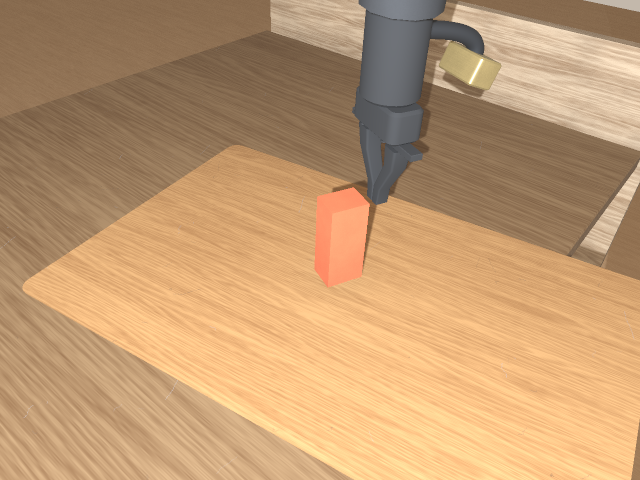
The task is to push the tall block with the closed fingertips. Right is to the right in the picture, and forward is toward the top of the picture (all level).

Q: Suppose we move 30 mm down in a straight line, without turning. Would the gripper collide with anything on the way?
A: No
